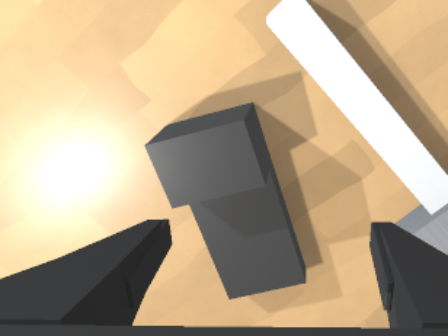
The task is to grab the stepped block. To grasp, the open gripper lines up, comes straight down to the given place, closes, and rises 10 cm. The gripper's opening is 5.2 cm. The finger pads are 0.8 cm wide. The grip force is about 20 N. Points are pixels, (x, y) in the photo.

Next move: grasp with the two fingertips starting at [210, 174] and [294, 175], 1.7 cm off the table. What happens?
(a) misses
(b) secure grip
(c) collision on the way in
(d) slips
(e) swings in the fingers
c
